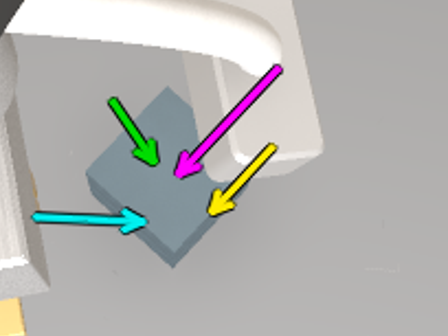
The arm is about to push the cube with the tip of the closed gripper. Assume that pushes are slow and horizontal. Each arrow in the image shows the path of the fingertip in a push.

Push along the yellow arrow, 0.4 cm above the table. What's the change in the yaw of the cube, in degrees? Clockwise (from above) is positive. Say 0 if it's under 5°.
39
